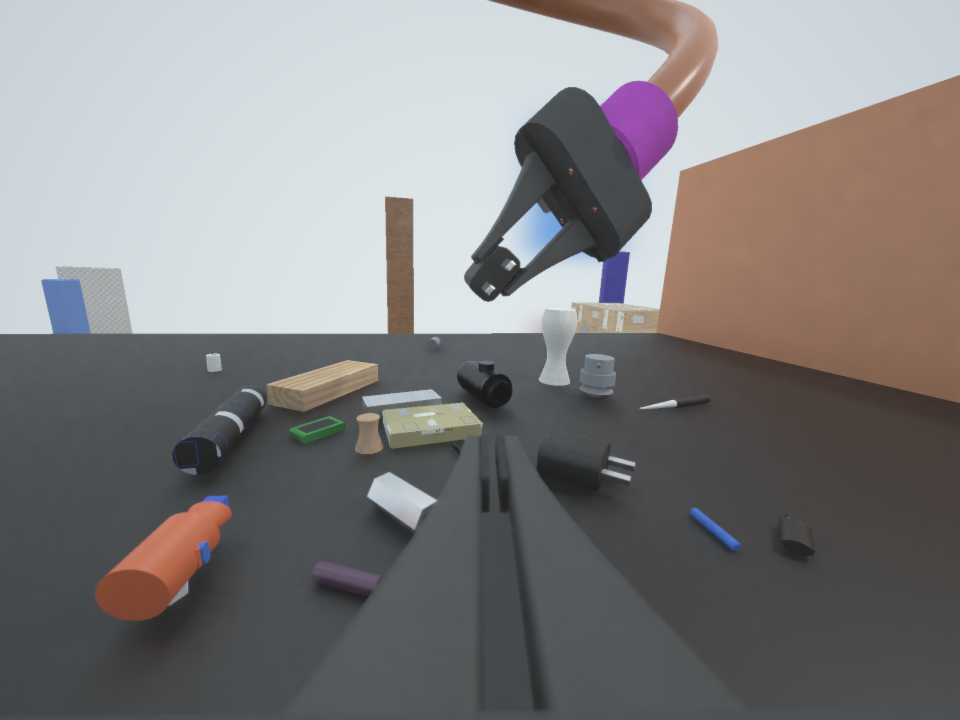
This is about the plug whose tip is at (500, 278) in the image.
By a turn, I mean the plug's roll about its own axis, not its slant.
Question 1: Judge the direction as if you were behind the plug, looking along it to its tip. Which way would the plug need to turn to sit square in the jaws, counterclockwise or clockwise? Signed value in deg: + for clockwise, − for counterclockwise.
-8

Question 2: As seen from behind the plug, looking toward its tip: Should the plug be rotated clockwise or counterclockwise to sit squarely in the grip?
Counterclockwise

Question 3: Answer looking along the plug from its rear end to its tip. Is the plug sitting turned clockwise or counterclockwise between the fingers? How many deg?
Clockwise, 8 deg
